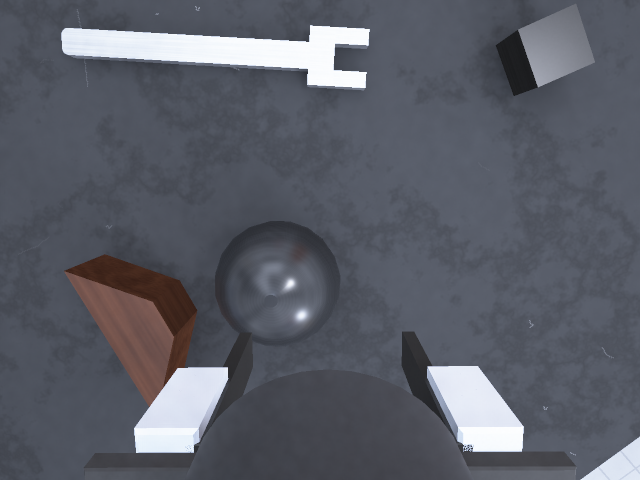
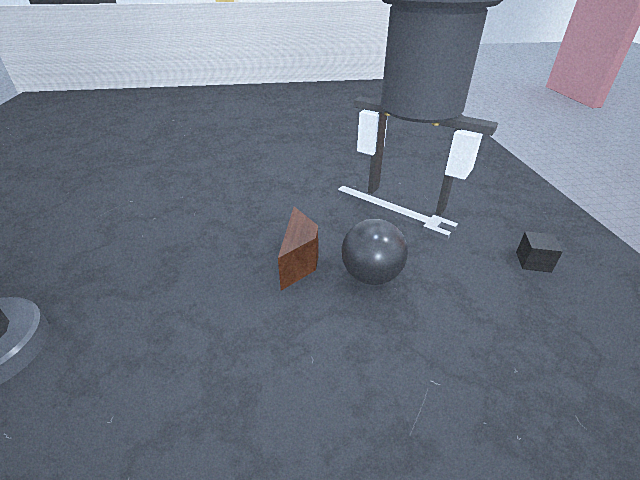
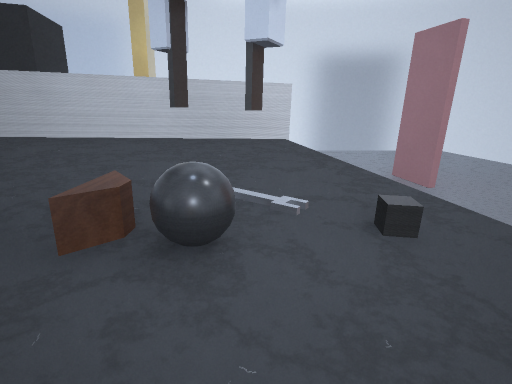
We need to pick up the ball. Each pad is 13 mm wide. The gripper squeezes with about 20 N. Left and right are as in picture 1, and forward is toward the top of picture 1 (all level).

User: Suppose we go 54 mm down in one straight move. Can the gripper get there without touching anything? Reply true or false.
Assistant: false
